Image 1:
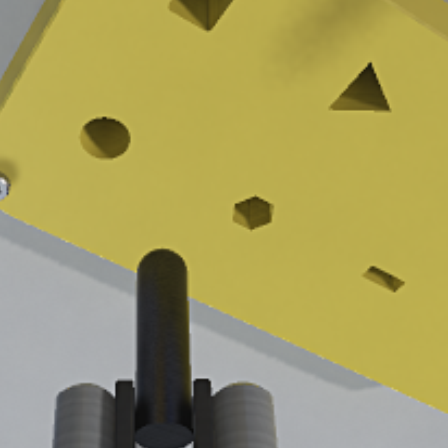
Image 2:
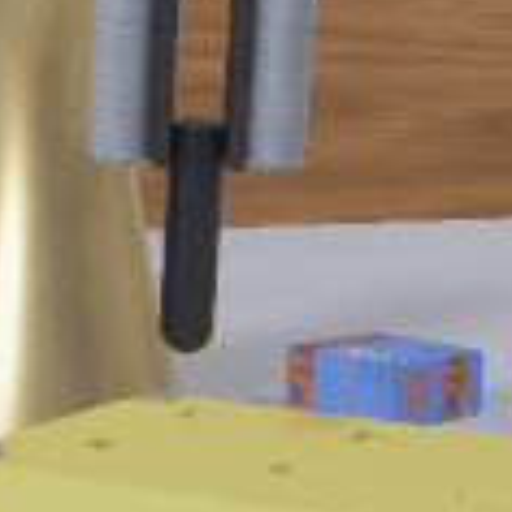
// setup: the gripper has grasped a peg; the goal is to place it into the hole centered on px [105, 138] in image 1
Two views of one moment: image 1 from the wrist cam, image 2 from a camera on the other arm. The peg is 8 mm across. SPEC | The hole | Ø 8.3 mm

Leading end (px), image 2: [185, 352]
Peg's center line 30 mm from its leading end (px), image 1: [163, 416]

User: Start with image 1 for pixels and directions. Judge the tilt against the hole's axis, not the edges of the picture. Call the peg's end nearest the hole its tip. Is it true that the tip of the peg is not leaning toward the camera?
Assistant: No

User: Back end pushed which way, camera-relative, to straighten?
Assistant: Toward the camera.
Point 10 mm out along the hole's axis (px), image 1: [101, 176]
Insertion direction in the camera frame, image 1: [0.05, -0.72, 0.69]
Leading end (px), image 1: [161, 255]

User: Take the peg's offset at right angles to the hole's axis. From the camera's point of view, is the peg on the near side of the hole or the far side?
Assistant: The far side.

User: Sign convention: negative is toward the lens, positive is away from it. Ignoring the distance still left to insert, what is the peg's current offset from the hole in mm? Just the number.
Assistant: 10
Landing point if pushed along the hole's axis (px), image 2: [182, 460]
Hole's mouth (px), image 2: [114, 444]
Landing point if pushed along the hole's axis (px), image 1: [163, 191]
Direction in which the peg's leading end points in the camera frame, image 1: [0.03, -0.79, 0.61]
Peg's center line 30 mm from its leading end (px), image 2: [196, 145]
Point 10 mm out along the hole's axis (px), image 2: [115, 379]
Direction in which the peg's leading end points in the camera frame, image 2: [-0.06, 0.93, 0.36]

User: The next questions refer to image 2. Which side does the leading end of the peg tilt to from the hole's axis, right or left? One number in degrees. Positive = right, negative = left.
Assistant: -1

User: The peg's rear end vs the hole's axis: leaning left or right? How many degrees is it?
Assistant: Right, 1°
